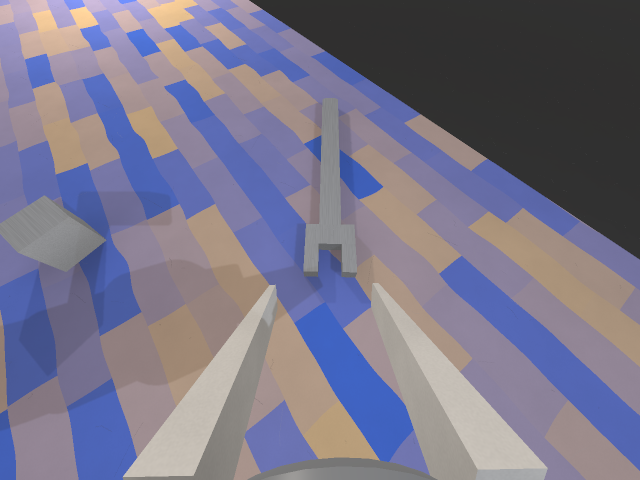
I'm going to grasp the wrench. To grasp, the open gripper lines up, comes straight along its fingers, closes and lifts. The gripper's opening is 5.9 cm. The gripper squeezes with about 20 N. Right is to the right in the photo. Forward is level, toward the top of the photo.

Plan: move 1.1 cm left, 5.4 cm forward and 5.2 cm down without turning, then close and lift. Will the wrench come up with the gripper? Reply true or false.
false

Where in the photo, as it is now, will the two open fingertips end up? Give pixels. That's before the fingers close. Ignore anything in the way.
(279, 254) and (343, 253)

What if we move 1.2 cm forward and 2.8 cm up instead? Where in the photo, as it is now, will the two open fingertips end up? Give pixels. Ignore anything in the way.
(270, 259) and (378, 257)

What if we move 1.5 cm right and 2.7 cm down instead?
(303, 306) and (385, 305)

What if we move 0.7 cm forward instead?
(277, 284) and (370, 283)

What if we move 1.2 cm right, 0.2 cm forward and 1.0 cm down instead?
(298, 296) and (387, 295)

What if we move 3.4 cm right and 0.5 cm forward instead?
(331, 288) and (424, 286)

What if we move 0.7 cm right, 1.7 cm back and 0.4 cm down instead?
(286, 326) and (384, 324)
